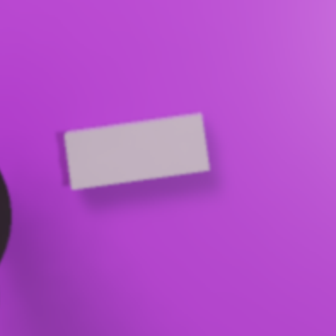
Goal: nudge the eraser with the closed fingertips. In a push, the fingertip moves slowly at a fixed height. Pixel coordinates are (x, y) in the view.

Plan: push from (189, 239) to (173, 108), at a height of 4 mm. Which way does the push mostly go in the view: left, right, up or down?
up

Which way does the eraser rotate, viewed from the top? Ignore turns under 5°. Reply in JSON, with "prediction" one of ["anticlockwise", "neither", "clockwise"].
{"prediction": "anticlockwise"}
